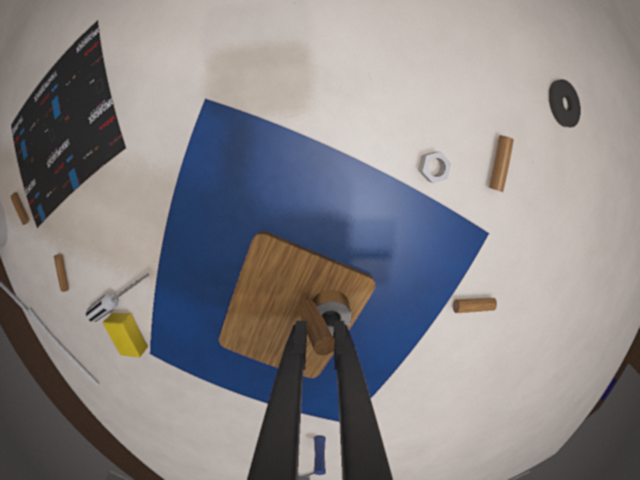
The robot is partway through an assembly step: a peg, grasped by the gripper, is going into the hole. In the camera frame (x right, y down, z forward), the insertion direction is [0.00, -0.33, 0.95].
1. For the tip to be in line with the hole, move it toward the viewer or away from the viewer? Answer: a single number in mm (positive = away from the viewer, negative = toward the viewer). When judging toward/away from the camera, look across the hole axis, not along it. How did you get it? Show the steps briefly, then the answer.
Tip at (306, 308), hole at (330, 319)
Gap along the axis ≈ 2.9 mm
Pushed straight in, it lands at (307, 305)
Its miss has a component of 13.8 px toward the viewer
Scale that way ≈ 1.45 px/mm
Offset = 13.8 / 1.45 = 9.5 mm
Final answer: +9.5
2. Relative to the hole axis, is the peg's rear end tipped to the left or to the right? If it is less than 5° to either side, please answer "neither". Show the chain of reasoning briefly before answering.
Tip at (306, 308)
30 mm back along its center line: (322, 340)
If it were straight, that would be at (304, 344)
The difference has a component of 18.3 px to the right
At about 2.22 px/mm, that's 18.3 / 2.22 = 8.2 mm
Its rear end leans asin(8.2 / 30) = 16° that way, so its tip points to the left
Final answer: Right
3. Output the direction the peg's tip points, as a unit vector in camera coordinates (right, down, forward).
[-0.27, -0.27, 0.92]
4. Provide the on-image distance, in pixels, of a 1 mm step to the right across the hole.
1.7
